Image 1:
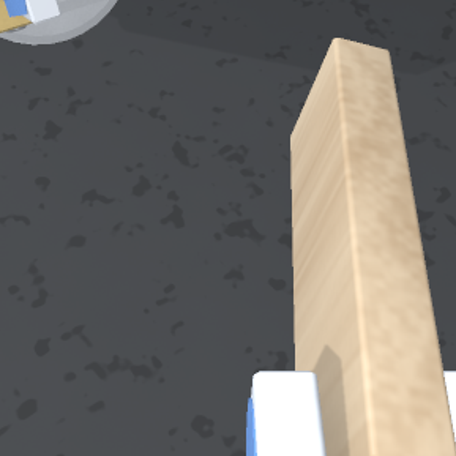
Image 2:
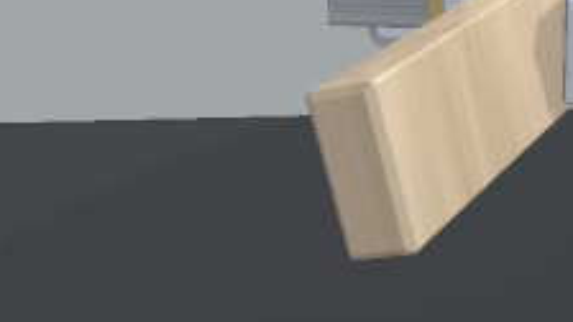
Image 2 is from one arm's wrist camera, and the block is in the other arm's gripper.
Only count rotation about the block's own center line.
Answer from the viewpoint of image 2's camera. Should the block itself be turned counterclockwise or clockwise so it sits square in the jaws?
clockwise
